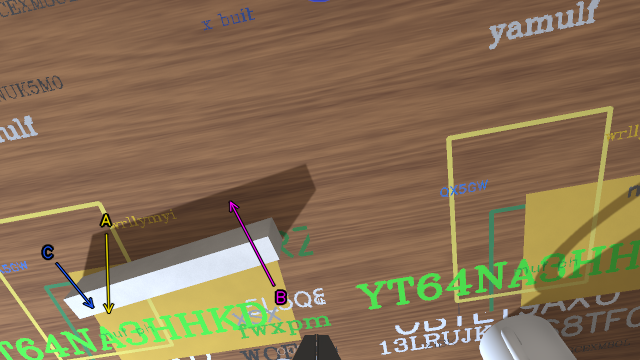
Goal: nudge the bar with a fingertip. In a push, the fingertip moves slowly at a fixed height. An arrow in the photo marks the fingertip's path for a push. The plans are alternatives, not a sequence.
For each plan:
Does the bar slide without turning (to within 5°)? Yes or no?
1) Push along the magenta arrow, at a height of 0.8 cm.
No
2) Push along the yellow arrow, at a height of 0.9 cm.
No
